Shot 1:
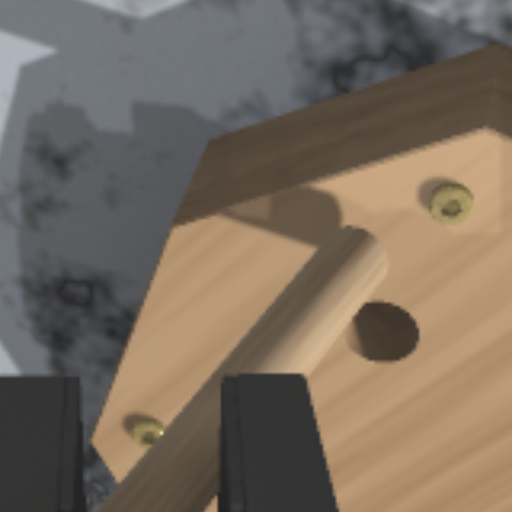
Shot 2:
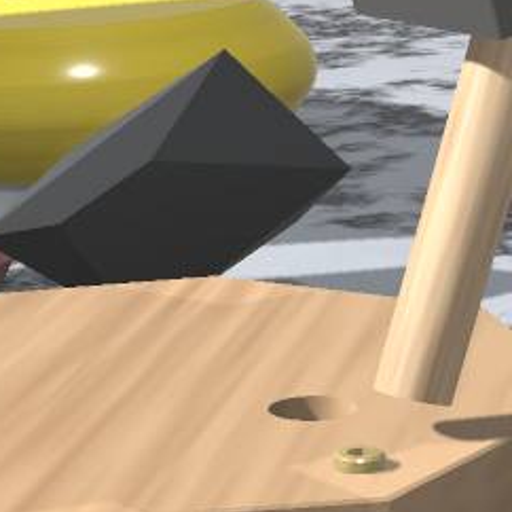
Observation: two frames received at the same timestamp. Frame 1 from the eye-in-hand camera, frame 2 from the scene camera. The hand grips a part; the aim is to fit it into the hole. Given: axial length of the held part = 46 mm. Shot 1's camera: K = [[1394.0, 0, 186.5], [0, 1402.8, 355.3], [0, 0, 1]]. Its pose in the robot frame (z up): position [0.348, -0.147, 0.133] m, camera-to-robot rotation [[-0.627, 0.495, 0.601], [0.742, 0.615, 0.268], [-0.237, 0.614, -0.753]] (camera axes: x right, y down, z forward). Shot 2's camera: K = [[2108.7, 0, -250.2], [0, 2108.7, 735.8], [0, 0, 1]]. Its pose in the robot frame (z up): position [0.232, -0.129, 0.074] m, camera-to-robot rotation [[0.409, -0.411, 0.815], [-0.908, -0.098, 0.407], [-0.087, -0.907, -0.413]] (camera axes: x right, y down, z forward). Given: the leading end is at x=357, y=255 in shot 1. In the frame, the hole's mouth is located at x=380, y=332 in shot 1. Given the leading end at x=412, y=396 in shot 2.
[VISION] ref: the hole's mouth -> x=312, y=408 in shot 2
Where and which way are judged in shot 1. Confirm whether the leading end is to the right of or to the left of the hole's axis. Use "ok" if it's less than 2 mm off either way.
left
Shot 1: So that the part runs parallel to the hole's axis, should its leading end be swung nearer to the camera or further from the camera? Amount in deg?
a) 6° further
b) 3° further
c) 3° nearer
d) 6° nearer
b
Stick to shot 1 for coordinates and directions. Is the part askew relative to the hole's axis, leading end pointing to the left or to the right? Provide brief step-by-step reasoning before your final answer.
Leading end at x=357, y=255
30 mm back along its center line: x=205, y=443
If it were straight, that would be at x=303, y=465
The difference has a component of 101.0 px to the left
At about 12.22 px/mm, that's 101.0 / 12.22 = 8.3 mm
Its back end leans asin(8.3 / 30) = 16° that way, so its leading end points to the right
Answer: right
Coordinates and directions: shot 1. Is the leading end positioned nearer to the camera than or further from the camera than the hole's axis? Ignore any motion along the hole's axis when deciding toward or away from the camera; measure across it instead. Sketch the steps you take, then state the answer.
Shot 1: leading end at x=357, y=255, hole at x=380, y=332
Shot 2: leading end at x=412, y=396, hole at x=312, y=408
Let g be the gap along the axis, d the offset away from shot 1's camera, and s the offset to the right in shot 1
s ≈ -4.1 mm
In shot 1 it looks -6.7 mm out along the axis: 0.62 g + 0.79 d + 0.02 s = -6.7
In shot 2 it looks 0.9 mm out along the axis: 0.96 g + 0.26 d - 0.11 s = 0.9
Solving: g = 3.5 mm, d = -11.1 mm
Answer: nearer
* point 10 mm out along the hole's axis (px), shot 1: x=367, y=394
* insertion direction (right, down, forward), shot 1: [0.24, -0.61, 0.75]
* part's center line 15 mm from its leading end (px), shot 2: x=462, y=219
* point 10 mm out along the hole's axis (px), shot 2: x=315, y=298
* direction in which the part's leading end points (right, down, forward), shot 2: [-0.18, 0.93, 0.32]
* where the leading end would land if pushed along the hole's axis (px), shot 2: x=410, y=434
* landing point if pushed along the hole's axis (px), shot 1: x=362, y=236
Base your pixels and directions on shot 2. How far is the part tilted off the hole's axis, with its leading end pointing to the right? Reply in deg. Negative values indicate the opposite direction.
-13
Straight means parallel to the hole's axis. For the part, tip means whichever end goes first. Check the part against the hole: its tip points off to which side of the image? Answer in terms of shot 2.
Left
